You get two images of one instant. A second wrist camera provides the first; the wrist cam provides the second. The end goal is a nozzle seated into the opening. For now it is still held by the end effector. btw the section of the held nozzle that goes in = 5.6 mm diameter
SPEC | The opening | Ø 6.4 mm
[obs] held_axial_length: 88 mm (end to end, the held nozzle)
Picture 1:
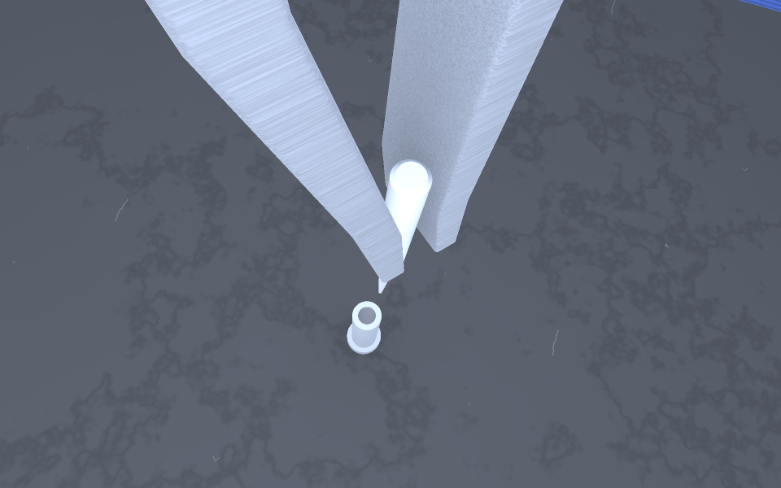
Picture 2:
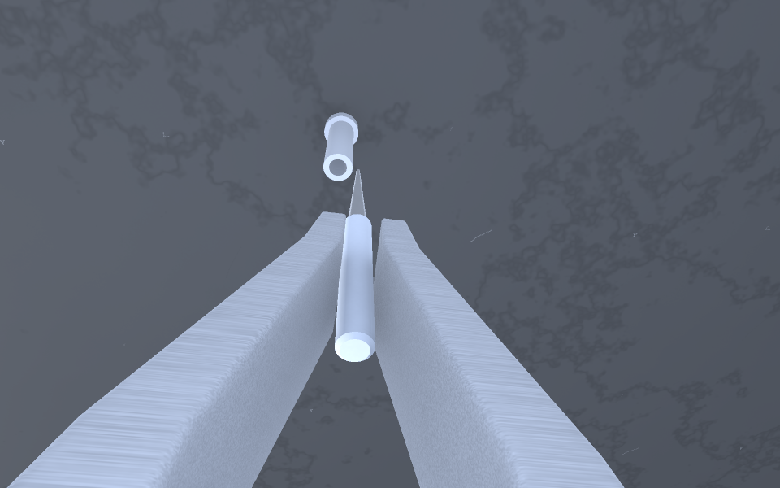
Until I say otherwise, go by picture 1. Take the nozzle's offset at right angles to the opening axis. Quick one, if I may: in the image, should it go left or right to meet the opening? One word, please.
left

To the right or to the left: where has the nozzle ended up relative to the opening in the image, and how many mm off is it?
To the right, 4.2 mm

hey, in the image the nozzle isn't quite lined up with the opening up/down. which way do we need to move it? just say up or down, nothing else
down
